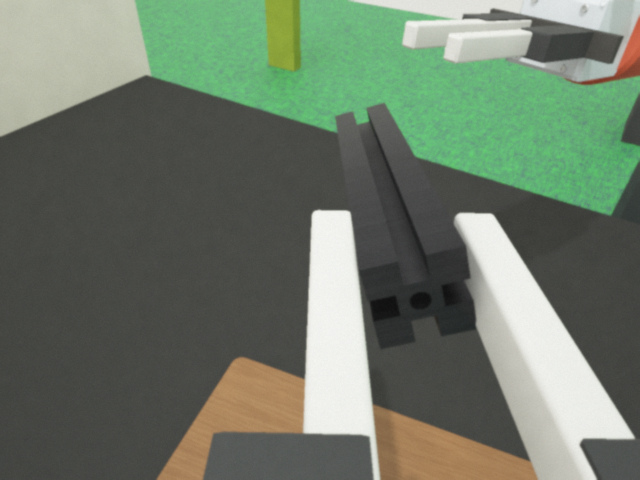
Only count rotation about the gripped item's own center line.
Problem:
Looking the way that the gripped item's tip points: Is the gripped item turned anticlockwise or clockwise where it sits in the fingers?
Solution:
Anticlockwise
